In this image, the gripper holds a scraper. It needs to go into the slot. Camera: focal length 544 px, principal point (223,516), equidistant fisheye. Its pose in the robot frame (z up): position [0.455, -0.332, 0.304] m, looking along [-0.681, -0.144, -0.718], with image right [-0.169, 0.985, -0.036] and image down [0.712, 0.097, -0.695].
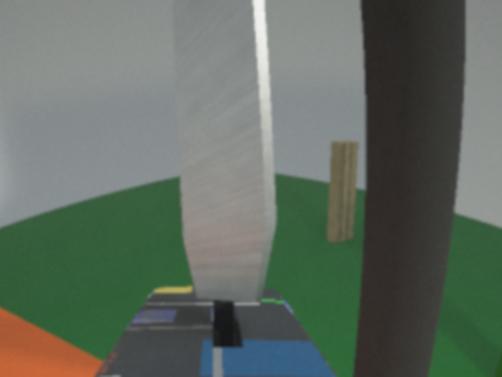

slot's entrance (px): (225,318)
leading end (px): (225,300)
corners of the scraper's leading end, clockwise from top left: (197,298), (201,298), (259,302), (254,302)
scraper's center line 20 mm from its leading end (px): (216,134)
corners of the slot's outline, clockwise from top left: (212,299), (234,299), (243,347), (211,347)
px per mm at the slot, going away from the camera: 1.7
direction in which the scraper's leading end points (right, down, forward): [0.05, 0.90, 0.43]
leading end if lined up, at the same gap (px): (225,304)
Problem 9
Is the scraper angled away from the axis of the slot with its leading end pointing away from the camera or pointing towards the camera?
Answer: towards
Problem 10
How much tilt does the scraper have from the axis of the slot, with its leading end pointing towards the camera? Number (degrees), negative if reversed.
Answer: 7
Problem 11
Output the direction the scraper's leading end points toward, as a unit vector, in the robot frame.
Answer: [0.34, 0.07, -0.94]
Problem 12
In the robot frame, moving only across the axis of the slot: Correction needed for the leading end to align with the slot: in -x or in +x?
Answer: +x
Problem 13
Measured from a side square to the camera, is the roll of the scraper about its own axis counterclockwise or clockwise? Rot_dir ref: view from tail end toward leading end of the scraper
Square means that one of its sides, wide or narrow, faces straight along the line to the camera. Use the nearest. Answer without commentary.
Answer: counterclockwise
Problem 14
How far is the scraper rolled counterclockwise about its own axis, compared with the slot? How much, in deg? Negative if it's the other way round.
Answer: 21
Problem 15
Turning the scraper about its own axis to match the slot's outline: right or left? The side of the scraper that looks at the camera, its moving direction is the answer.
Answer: left
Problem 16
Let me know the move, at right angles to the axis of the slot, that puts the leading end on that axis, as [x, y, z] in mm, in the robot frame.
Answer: [2.8, 0.5, 0.7]
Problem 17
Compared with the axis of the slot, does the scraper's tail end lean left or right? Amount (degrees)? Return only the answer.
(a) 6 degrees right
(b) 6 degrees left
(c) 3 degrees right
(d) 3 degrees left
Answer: d
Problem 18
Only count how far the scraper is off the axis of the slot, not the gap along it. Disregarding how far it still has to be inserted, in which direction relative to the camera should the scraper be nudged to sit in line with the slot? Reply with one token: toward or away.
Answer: toward
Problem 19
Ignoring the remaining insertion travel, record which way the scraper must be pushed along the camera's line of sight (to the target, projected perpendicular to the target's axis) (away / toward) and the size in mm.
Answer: Toward, 3 mm
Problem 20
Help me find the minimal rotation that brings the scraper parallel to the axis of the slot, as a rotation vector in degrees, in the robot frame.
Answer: [-4, 6, -1]
